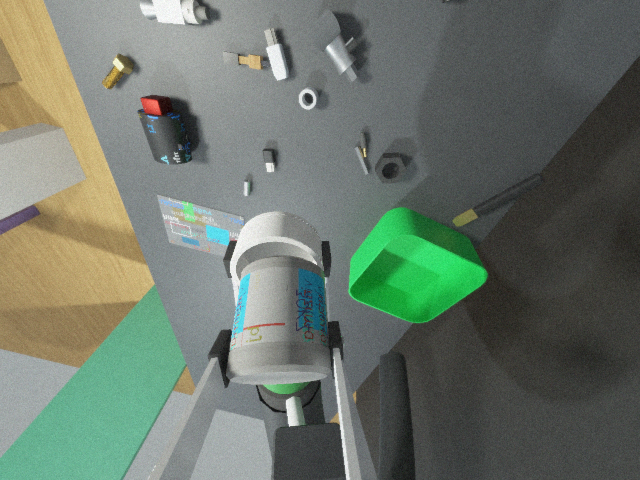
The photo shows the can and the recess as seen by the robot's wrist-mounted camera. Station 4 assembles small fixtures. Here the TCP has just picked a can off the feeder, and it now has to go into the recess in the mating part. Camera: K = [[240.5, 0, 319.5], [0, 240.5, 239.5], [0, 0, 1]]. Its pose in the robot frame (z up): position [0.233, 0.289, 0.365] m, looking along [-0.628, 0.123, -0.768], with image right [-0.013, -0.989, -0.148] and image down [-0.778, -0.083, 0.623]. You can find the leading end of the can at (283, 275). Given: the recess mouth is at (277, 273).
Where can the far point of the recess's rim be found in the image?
(275, 298)
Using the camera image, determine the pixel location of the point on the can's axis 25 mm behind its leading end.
(282, 320)
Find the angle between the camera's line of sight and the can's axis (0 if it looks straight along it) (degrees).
62°
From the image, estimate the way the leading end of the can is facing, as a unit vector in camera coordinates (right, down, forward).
[-0.05, -0.81, 0.59]
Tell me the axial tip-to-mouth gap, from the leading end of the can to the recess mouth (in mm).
5.6 mm
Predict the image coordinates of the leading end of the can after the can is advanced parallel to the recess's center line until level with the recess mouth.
(284, 267)
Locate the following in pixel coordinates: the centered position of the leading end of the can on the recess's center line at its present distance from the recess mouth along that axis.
(277, 280)
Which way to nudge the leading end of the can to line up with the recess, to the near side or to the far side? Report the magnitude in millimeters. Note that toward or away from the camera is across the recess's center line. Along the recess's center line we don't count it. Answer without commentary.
far side, 4.7 mm
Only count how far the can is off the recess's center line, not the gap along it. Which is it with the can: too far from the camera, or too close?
Too close to the camera, 4.7 mm.
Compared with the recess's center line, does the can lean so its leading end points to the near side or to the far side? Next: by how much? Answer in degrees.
near side, 15°
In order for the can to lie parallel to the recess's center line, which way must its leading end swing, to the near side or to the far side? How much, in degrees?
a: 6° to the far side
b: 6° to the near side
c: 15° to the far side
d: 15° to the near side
c
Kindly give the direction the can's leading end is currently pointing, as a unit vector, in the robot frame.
[0.26, 0.19, -0.95]
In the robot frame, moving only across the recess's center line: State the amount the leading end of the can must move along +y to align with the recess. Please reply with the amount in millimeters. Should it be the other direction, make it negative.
4.2
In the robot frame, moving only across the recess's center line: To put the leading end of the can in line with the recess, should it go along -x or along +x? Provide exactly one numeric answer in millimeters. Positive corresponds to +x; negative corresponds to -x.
-4.0
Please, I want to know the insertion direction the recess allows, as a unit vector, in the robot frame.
[0.00, 0.21, -0.98]
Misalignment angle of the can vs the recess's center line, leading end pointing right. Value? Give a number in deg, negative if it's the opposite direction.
-2
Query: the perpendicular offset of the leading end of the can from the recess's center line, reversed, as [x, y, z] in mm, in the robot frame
[-4.0, 4.2, 0.9]
